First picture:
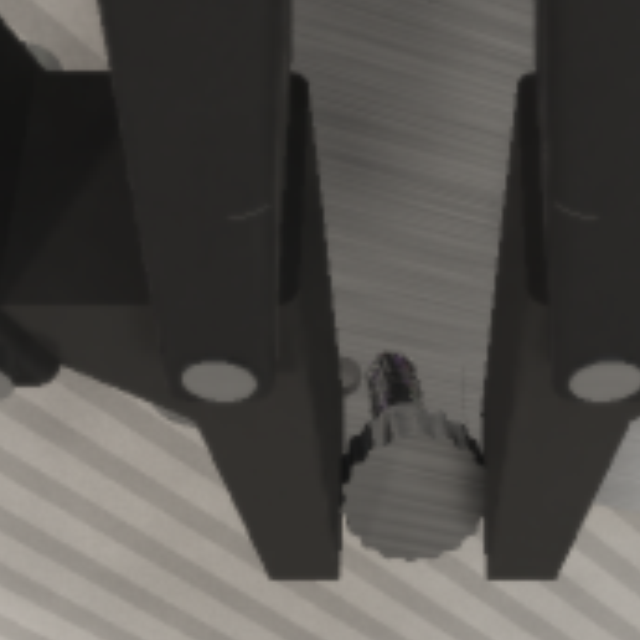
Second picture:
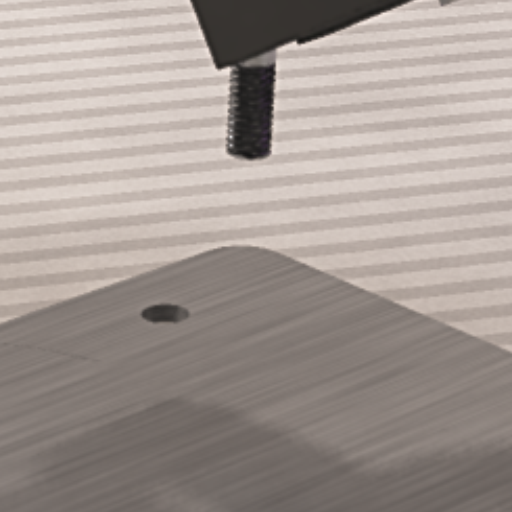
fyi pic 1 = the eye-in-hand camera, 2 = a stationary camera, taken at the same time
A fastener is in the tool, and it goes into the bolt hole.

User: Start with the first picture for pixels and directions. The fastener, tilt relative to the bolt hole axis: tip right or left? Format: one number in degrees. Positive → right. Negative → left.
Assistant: 1.9
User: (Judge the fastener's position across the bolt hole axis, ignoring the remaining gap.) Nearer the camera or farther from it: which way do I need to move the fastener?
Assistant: Farther from it.
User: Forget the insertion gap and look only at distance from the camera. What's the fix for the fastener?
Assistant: Move it away from the camera.
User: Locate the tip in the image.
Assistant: (391, 373)
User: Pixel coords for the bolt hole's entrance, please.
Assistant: (339, 377)
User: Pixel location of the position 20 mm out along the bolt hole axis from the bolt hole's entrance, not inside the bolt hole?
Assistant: (354, 452)
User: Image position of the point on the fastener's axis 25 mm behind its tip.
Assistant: (414, 492)
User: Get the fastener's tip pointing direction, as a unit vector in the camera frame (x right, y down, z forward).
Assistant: [-0.11, -0.59, 0.80]
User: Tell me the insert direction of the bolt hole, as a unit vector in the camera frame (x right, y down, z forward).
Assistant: [-0.14, -0.60, 0.79]
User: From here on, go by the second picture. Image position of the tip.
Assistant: (248, 153)
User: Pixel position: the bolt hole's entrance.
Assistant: (165, 314)
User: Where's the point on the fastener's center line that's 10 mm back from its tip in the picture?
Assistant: (252, 78)
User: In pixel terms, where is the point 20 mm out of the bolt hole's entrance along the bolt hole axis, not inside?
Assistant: (165, 174)
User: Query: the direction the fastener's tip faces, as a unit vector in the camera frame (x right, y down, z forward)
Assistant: [-0.03, 0.91, 0.42]
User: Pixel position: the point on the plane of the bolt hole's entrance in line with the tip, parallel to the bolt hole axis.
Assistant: (245, 347)
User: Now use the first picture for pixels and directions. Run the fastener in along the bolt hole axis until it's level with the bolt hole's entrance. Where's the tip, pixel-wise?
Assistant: (364, 276)
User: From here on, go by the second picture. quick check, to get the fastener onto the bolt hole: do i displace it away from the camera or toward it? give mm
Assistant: away from the camera, 11 mm
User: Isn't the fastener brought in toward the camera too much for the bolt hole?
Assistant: Yes
